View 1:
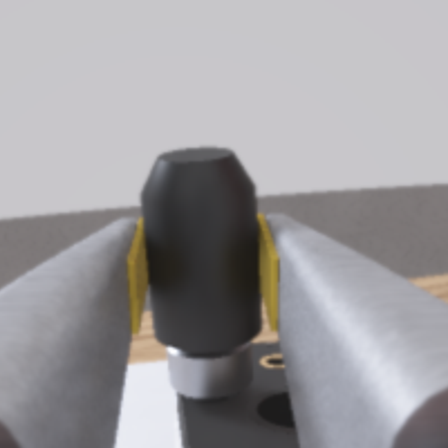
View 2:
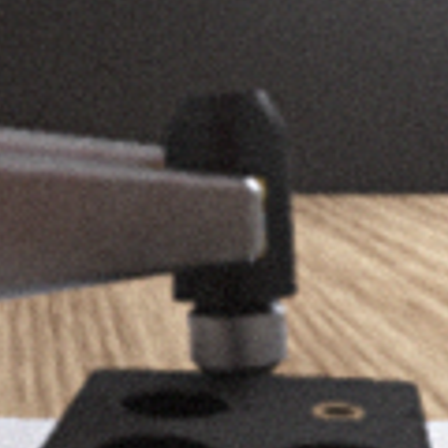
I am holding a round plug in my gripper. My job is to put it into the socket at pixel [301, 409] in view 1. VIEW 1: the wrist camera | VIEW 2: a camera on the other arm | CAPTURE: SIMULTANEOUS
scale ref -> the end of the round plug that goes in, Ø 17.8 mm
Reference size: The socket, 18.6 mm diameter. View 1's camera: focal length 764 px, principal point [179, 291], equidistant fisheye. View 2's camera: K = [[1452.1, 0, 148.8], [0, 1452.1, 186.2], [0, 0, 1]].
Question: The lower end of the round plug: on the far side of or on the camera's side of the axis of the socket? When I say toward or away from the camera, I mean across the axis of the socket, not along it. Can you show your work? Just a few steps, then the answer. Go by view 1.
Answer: View 1: tip at [212, 388], socket at [301, 409]
View 2: tip at [239, 372], socket at [175, 404]
Let g be the gap along the axis, d the offset away from view 1's camera, and s the offset to the right in view 1
s ≈ -18.7 mm
In view 1 it looks 3.9 mm out along the axis: 0.91 g + 0.42 d + 0.03 s = 3.9
In view 2 it looks 11.6 mm across the axis (right is positive): 0.97 d - 0.25 s = 11.6
Solving: g = 1.6 mm, d = 7.1 mm
Answer: far side
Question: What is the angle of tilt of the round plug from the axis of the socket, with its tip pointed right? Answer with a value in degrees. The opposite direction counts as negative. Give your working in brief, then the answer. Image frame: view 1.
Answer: Tip at [212, 388]
50 mm back along its center line: [195, 155]
If it were straight, that would be at [205, 152]
The difference has a component of 8.2 px left
At about 5.16 px/mm, that's 8.2 / 5.16 = 1.6 mm
Its top leans asin(1.6 / 50) = 2° that way, so its tip points right
Answer: 2
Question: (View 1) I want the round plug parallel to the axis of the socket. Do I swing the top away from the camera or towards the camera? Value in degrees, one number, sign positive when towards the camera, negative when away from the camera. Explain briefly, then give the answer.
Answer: If it were straight, the round plug would be seen about 67° from end-on
It's seen about 62° from end-on
Its top leans 67 - 62 = 5° towards the camera, so its tip points away from the camera
Answer: -5
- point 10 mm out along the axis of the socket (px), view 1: [302, 363]
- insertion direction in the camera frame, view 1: [0.04, 0.96, 0.27]
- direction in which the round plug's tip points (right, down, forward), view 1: [0.08, 0.93, 0.35]
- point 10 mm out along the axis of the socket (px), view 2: [176, 346]
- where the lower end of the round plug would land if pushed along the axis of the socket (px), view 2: [239, 381]
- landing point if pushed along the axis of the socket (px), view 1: [212, 395]
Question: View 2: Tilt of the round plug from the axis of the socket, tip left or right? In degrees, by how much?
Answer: right, 5°
